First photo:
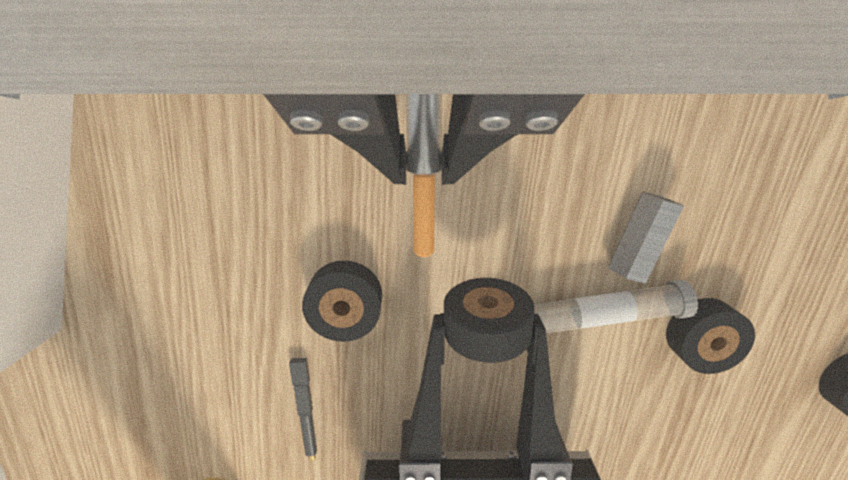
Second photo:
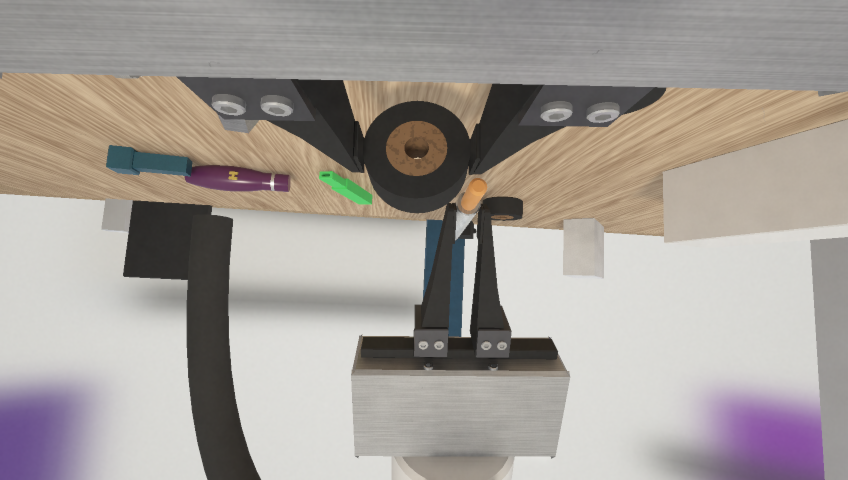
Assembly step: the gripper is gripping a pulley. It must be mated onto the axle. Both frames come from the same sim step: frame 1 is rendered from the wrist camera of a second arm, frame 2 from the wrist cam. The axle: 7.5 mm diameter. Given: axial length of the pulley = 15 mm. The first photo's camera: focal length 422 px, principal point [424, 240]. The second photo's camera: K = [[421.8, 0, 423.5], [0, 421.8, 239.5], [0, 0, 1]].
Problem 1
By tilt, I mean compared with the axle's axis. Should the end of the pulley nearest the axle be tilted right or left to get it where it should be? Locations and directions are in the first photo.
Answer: right
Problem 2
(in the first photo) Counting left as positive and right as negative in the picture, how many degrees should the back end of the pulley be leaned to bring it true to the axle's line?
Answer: 2°
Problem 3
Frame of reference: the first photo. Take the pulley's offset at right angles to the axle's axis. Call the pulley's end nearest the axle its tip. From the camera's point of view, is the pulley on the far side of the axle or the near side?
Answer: The far side
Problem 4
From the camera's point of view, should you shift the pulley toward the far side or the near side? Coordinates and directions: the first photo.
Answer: The near side
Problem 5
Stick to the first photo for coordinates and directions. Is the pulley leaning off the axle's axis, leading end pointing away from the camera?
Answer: no
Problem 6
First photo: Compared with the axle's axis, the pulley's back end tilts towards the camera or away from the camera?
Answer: away
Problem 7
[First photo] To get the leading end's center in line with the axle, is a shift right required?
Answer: no
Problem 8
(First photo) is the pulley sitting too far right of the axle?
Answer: yes
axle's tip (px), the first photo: [424, 254]
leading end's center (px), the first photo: [488, 301]
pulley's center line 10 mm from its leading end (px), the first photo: [487, 321]
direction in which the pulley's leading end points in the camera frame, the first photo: [-0.04, -0.87, -0.49]
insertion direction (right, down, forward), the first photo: [0.00, -0.93, -0.36]
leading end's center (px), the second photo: [417, 167]
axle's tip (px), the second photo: [478, 186]
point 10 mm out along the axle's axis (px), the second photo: [482, 179]
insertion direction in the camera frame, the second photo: [-0.03, 0.14, 0.99]
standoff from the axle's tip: 20.3 mm
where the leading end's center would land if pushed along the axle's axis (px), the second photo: [417, 183]
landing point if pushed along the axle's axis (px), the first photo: [491, 253]
